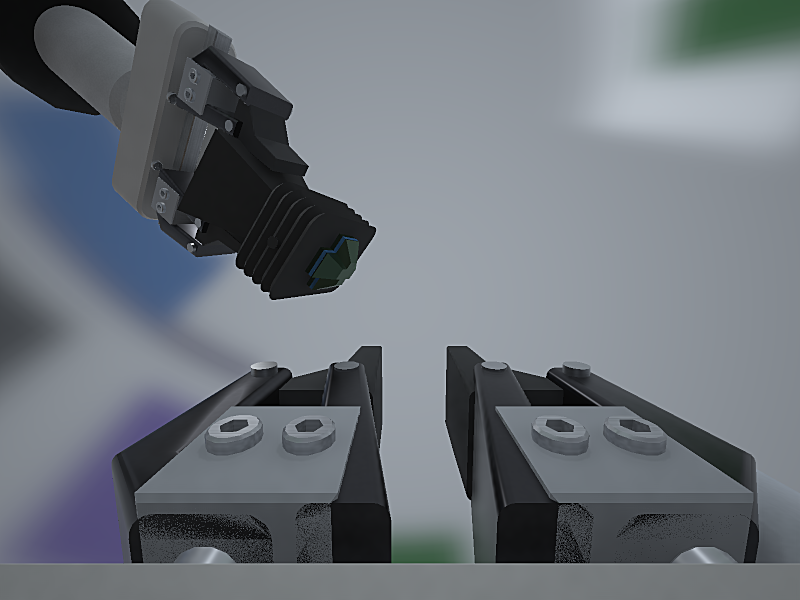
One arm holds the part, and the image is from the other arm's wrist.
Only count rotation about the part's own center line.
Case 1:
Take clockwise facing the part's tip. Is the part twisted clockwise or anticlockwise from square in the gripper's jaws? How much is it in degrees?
9 degrees clockwise
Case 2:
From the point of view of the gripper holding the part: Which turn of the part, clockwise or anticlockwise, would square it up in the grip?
Clockwise
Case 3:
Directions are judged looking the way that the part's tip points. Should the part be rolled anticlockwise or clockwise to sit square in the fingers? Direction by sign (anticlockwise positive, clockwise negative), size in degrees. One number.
-9
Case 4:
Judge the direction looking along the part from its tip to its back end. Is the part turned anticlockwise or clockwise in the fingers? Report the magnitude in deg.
9 degrees clockwise
